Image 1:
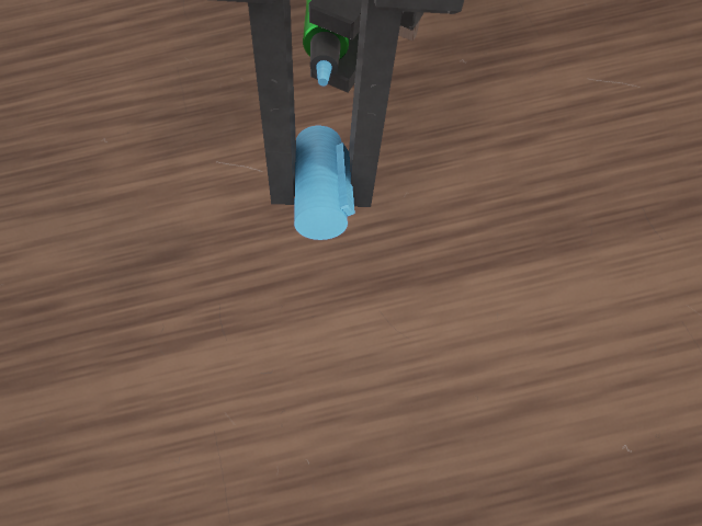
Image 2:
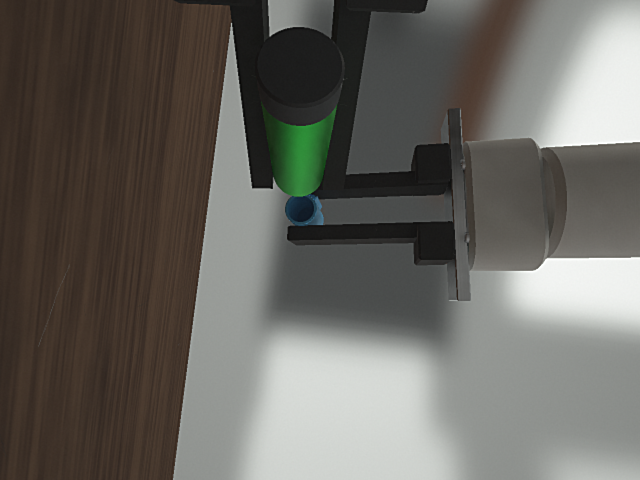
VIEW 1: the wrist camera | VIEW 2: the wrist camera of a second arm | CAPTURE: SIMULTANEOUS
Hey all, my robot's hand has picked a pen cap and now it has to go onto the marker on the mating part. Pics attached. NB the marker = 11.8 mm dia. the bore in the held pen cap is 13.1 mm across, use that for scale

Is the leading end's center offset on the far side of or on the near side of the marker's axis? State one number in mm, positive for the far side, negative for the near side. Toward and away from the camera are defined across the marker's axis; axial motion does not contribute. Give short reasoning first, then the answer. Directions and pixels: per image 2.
Image 2: leading end at (300, 208), marker at (297, 189)
Image 1: leading end at (318, 143), marker at (323, 82)
Let g be the gap along the axis, d the offset away from image 2's camera, and s the offset to the right in image 2
s ≈ 1.5 mm
In image 2 it looks 9.1 mm out along the axis: 0.31 g - 0.95 d + 0.01 s = 9.1
In image 1 it looks 19.4 mm out along the axis: 0.69 g - 0.04 d - 0.72 s = 19.4
Solving: g = 29.7 mm, d = 0.1 mm
Final answer: +0.1

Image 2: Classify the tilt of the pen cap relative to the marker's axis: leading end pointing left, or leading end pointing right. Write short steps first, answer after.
Leading end at (300, 208)
30 mm back along its center line: (308, 218)
If it were straight, that would be at (300, 222)
The difference has a component of 8.6 px right
At about 1.78 px/mm, that's 8.6 / 1.78 = 4.8 mm
Its tail end leans asin(4.8 / 30) = 9° that way, so its leading end points left
Final answer: Left

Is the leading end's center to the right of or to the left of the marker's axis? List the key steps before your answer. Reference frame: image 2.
Leading end at (300, 208), marker at (297, 189)
Gap along the axis ≈ 29.7 mm
Pushed straight on, it lands at (301, 189)
Its miss has a component of 3.8 px right
Scale that way ≈ 2.44 px/mm
Offset = 3.8 / 2.44 = 1.6 mm
Final answer: Right

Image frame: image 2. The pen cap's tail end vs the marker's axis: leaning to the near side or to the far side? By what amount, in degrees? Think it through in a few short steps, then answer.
Leading end at (300, 208)
30 mm back along its center line: (308, 218)
If it were straight, that would be at (300, 222)
The difference has a component of 4.1 px to the far side
At about 1.73 px/mm, that's 4.1 / 1.73 = 2.4 mm
Its tail end leans asin(2.4 / 30) = 5° that way, so its leading end points to the near side
Final answer: Far side, 5°
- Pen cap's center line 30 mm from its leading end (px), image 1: (320, 211)
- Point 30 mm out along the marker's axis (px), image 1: (318, 147)
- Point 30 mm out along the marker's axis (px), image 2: (297, 209)
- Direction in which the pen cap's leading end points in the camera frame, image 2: [-0.12, -0.10, -0.99]
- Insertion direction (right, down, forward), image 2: [0.04, -0.18, -0.98]
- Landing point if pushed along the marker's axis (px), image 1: (323, 78)
